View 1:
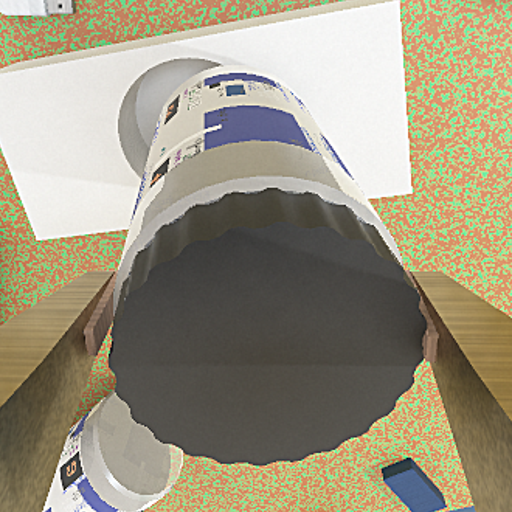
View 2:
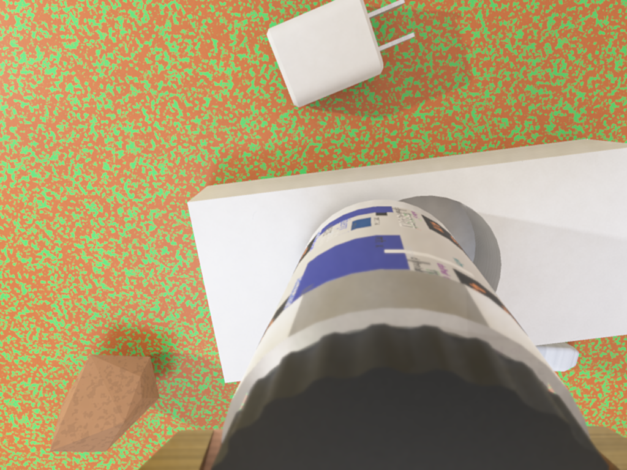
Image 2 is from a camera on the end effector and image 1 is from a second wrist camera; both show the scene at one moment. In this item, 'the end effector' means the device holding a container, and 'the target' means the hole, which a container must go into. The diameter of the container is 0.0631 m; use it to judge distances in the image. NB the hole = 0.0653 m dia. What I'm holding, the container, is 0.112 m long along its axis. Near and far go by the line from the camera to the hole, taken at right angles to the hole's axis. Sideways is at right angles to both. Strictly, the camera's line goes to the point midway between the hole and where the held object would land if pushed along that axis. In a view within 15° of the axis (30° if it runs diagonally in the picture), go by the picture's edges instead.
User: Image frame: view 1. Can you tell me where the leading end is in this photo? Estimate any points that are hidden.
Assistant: [233, 139]

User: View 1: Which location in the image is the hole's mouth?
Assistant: [193, 134]

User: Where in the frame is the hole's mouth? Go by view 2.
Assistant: [421, 274]

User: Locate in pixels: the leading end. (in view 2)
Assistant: [380, 278]

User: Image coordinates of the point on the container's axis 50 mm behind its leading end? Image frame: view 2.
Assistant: [385, 340]

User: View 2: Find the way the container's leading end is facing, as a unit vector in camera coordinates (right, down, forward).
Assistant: [0.12, -0.25, 0.96]

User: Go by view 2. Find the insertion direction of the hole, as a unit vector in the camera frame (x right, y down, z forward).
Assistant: [-0.03, -0.28, 0.96]

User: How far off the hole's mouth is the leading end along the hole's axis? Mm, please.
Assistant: 5.6 mm

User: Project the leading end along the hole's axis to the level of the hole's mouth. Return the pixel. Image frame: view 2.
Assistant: [378, 272]

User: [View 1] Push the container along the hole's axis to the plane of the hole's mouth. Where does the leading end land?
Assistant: [234, 135]

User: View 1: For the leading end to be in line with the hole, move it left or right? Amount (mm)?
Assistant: Left, 16.6 mm

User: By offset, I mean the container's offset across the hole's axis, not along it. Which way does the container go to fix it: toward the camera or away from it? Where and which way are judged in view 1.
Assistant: Away from the camera, 6.3 mm.
